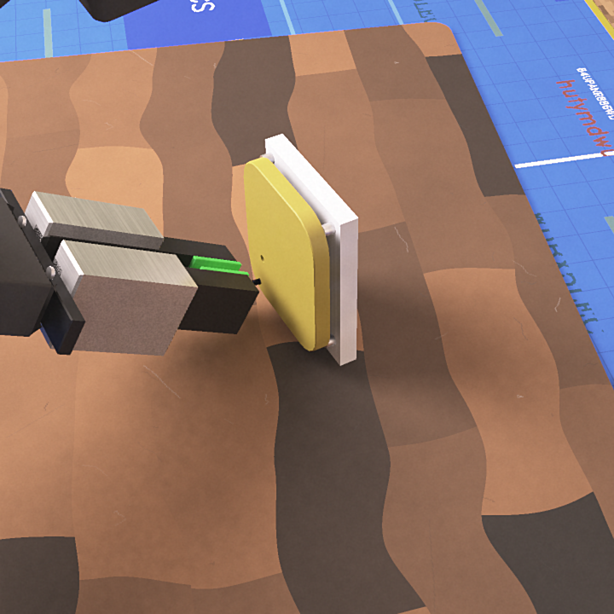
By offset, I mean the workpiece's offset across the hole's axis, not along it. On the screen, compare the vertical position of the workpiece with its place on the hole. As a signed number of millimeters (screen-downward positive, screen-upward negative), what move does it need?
-8.9 mm

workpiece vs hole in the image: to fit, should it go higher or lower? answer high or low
high
